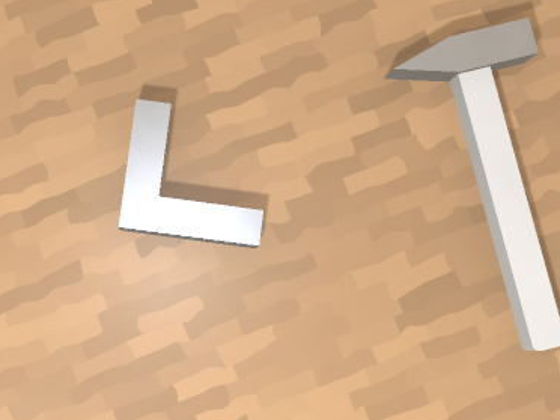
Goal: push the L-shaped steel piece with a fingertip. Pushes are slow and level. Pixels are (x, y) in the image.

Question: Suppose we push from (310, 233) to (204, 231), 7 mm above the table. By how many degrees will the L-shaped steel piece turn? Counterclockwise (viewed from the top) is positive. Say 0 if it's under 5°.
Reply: -20
